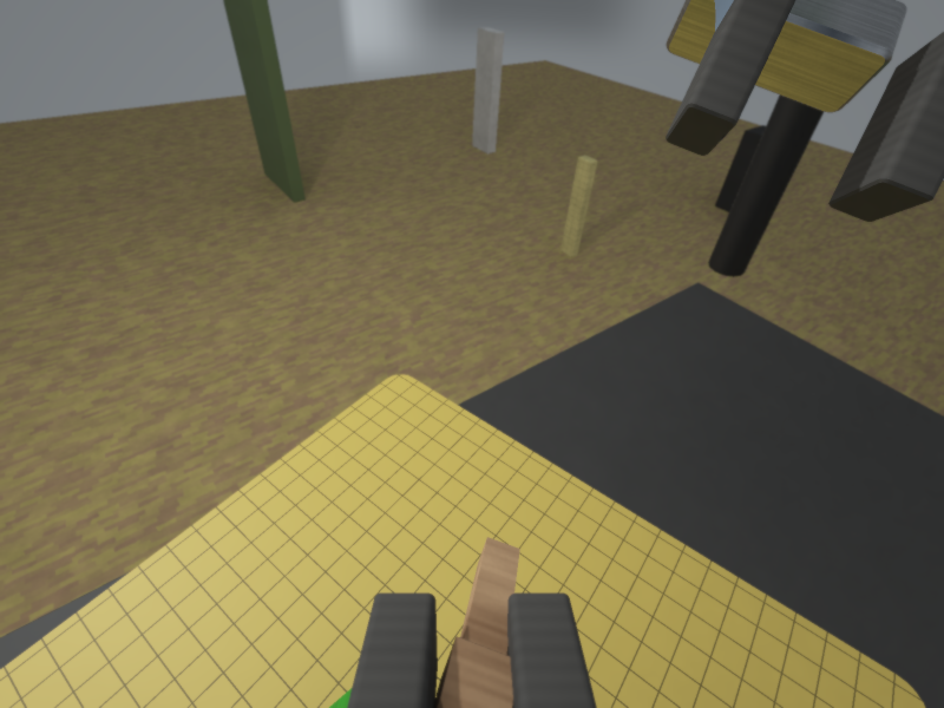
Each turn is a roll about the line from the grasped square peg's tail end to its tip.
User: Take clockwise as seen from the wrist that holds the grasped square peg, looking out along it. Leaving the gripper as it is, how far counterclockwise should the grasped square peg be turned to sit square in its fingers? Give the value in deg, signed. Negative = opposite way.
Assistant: 15.8
